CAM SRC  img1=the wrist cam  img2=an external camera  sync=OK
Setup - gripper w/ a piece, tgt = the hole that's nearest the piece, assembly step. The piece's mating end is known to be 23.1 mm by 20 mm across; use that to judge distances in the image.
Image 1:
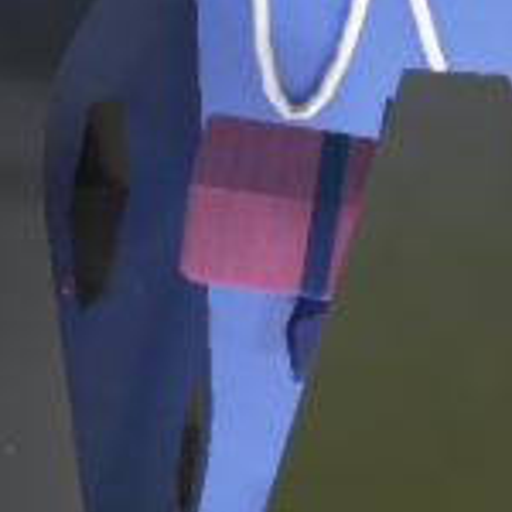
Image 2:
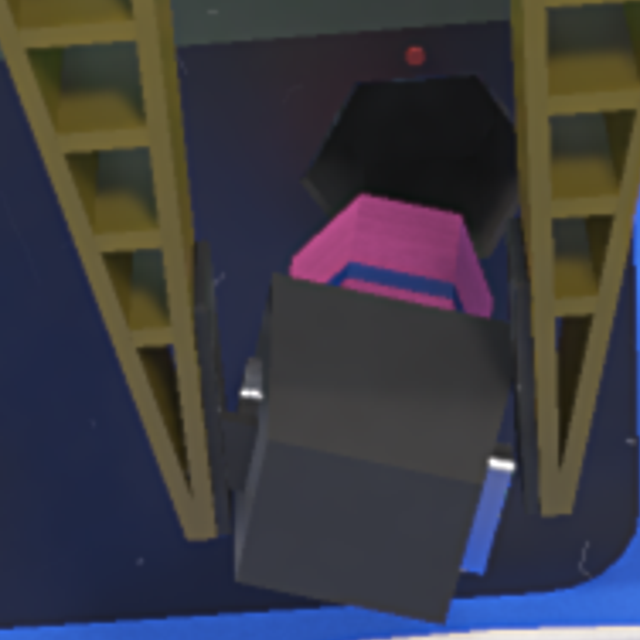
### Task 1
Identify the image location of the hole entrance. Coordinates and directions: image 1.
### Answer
[101, 200]

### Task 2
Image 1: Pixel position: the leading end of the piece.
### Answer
[195, 197]

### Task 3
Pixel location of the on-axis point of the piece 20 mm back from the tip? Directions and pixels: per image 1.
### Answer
[351, 221]

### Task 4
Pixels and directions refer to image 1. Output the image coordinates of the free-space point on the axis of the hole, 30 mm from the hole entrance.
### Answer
[352, 216]

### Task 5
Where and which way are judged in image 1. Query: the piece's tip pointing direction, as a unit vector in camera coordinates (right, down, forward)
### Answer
[-0.98, -0.16, -0.08]

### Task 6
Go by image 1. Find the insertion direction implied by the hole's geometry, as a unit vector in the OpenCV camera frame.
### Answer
[-1.00, -0.06, -0.01]

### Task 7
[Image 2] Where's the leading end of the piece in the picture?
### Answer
[393, 273]

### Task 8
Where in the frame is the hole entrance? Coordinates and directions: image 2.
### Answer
[422, 171]

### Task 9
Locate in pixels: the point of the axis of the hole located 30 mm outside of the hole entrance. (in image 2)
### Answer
[436, 312]

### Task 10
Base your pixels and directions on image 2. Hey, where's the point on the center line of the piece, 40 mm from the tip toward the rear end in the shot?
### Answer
[364, 484]

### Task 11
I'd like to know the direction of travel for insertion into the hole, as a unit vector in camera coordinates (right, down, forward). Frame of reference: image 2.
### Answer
[0.02, -0.56, 0.83]

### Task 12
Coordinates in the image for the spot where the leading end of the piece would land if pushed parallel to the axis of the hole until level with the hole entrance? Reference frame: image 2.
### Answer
[389, 228]

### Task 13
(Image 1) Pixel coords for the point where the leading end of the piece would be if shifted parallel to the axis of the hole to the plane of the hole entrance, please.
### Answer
[118, 192]

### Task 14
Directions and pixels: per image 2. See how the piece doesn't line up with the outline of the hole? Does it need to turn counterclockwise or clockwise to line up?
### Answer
counterclockwise

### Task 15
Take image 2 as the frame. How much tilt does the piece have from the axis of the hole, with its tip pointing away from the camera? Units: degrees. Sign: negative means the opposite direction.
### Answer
-1

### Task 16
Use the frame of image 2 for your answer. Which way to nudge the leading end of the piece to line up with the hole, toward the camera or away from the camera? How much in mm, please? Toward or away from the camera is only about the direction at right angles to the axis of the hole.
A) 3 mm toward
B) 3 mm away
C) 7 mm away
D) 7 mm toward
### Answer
D

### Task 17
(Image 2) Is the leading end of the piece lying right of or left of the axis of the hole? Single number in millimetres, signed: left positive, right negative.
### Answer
4

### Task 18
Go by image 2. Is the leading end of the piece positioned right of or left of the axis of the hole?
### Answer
Left
